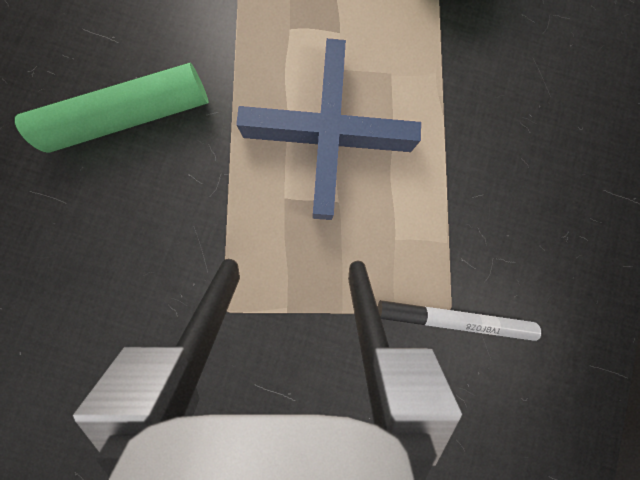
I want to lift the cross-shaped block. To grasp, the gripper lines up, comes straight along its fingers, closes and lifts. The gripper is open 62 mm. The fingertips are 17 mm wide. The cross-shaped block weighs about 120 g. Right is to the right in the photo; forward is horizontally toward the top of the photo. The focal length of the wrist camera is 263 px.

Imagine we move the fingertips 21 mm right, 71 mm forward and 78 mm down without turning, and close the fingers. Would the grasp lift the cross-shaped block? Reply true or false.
true
